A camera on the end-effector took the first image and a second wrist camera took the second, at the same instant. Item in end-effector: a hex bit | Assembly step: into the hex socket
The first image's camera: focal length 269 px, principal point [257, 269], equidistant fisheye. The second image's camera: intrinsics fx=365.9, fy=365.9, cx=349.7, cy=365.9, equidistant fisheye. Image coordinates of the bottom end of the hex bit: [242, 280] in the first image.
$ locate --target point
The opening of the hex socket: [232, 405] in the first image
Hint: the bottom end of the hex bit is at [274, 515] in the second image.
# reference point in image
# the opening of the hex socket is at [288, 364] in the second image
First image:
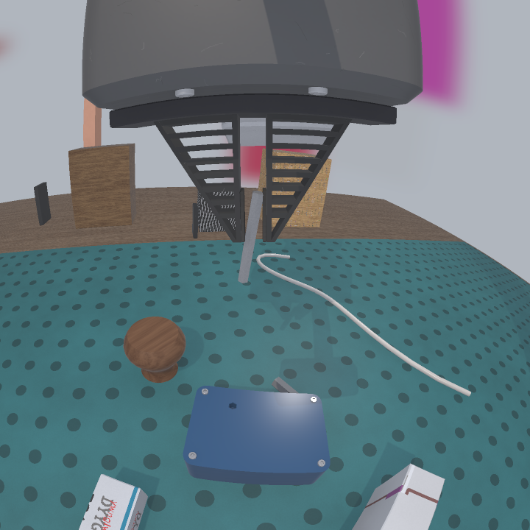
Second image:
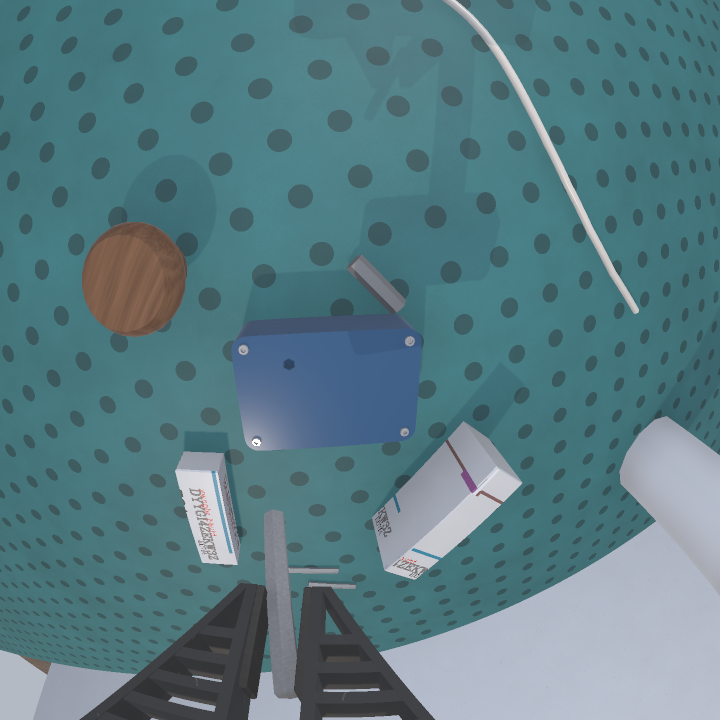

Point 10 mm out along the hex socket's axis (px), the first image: [233, 397]
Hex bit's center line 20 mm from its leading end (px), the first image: [250, 237]
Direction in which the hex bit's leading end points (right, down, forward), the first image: [-0.17, 0.83, 0.54]
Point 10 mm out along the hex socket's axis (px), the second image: [287, 373]
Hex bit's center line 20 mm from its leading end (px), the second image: [279, 600]
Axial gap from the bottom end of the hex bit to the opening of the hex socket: 89.3 mm
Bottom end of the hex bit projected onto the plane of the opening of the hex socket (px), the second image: [288, 359]
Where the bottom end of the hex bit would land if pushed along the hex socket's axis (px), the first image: [232, 402]
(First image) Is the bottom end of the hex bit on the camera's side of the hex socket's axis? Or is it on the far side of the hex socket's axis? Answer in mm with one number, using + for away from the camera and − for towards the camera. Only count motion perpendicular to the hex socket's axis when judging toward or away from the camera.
2.4
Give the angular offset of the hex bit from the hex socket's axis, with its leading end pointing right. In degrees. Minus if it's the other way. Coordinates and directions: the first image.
-3.8
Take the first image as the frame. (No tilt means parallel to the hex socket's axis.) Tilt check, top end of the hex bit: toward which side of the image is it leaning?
Right
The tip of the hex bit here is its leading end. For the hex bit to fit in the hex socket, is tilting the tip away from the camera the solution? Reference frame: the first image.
No
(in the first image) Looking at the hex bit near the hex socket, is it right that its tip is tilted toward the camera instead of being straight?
No
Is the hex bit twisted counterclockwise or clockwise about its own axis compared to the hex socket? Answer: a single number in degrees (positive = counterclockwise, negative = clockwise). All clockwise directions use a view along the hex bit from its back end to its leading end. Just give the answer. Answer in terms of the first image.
1.8
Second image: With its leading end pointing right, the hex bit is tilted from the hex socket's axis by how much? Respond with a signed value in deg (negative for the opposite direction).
-4.6
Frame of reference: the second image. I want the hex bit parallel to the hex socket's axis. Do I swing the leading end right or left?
Right
